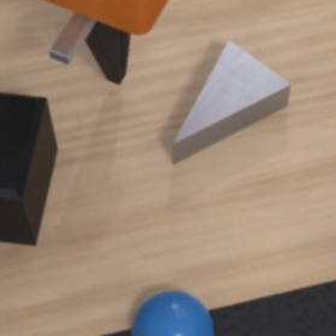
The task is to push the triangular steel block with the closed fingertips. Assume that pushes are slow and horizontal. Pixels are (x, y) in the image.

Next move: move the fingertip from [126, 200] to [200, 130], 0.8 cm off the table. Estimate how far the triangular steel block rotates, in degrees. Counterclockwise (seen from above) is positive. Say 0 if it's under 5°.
0
